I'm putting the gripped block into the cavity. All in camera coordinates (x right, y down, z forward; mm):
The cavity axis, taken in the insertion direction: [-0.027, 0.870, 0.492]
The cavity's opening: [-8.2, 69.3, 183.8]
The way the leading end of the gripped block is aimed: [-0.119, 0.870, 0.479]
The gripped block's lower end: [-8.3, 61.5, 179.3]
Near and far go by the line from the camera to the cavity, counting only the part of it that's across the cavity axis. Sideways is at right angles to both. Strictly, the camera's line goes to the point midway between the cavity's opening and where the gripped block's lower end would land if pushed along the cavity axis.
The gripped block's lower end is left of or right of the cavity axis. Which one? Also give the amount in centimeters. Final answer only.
0.0 cm

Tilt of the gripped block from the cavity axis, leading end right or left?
Left

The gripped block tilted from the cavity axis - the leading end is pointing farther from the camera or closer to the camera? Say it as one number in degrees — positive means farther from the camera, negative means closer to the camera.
-0.5
